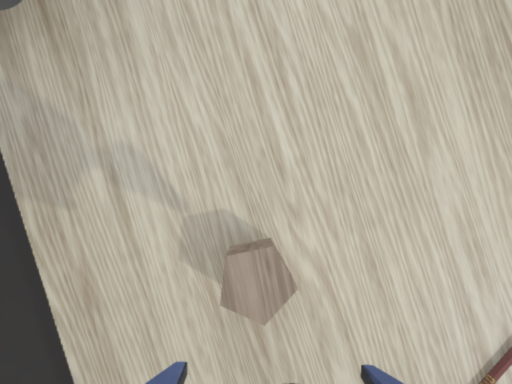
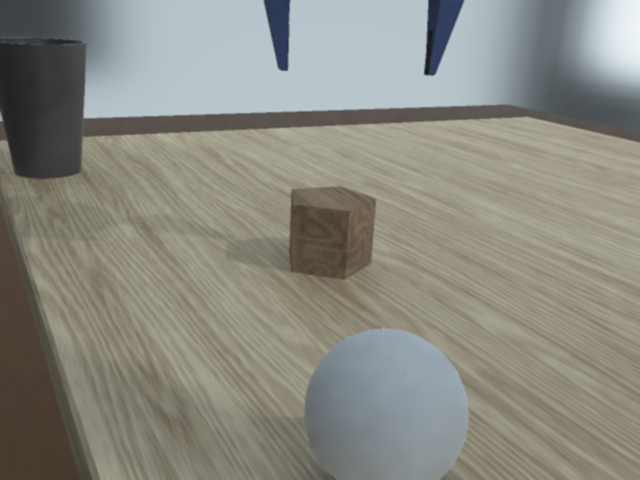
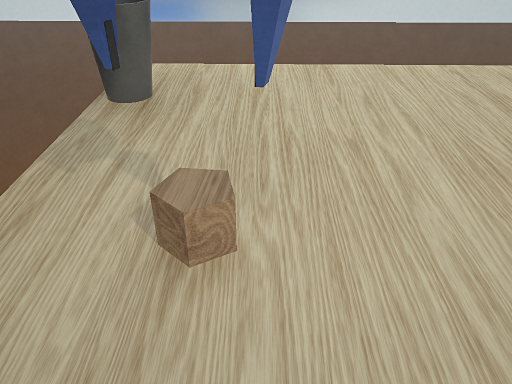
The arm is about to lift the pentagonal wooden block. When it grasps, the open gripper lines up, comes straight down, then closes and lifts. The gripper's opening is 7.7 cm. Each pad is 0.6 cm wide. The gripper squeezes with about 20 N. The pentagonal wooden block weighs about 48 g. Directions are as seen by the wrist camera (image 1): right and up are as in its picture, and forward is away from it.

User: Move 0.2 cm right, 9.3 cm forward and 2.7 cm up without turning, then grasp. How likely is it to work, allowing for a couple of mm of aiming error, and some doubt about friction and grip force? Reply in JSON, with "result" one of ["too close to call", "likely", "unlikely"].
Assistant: {"result": "likely"}

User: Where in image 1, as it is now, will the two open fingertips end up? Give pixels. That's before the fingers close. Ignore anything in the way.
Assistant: [216, 262] and [322, 264]

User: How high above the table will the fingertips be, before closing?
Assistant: 2.4 cm

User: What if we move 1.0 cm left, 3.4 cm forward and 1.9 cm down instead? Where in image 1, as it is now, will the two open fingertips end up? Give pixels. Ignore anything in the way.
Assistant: [181, 370] and [322, 373]

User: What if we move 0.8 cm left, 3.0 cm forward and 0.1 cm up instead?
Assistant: [184, 337] and [328, 339]

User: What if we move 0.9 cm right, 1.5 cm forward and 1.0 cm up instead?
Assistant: [212, 331] and [369, 333]

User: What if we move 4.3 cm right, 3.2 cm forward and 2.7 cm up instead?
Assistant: [279, 286] and [421, 288]
